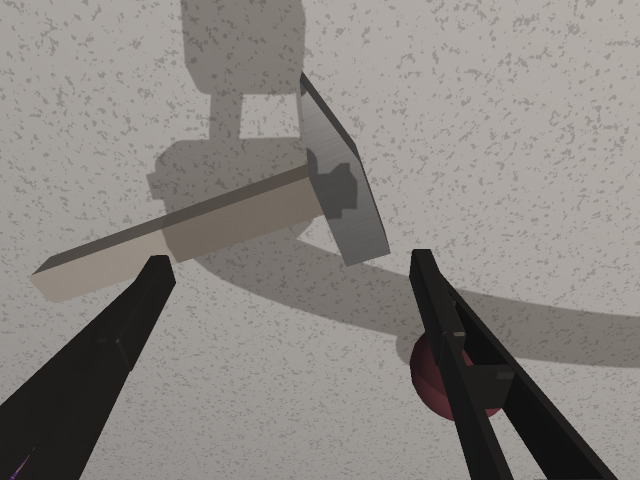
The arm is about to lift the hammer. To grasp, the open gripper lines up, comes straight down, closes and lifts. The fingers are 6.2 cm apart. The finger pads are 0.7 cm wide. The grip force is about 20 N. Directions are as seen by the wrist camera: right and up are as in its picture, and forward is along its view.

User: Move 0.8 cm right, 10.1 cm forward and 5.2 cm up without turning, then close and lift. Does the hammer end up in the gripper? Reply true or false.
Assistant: true

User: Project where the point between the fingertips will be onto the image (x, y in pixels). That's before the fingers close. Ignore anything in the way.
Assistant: (321, 152)

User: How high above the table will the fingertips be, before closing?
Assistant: 0.9 cm

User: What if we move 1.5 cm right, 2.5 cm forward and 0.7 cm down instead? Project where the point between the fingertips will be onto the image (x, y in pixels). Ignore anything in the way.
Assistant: (342, 283)

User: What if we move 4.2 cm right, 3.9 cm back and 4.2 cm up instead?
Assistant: (532, 24)

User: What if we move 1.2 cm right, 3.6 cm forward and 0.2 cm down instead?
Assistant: (333, 264)

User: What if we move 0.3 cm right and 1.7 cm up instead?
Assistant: (303, 202)
